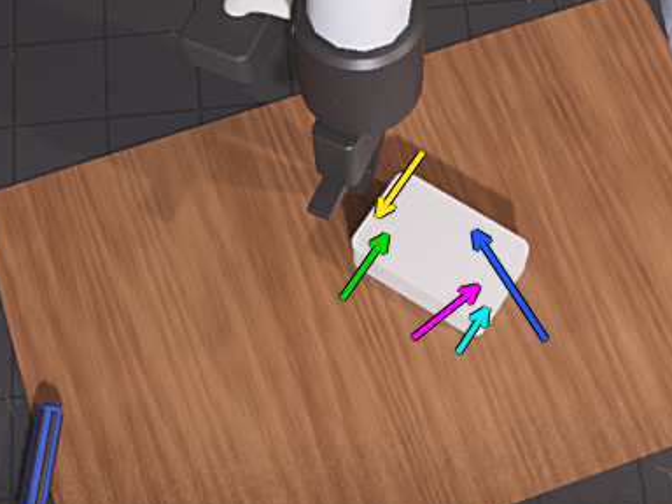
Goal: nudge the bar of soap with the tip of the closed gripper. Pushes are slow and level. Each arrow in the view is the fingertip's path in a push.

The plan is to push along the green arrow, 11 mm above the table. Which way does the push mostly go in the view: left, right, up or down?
up

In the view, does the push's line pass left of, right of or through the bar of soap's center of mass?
Left of it

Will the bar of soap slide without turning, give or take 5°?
No
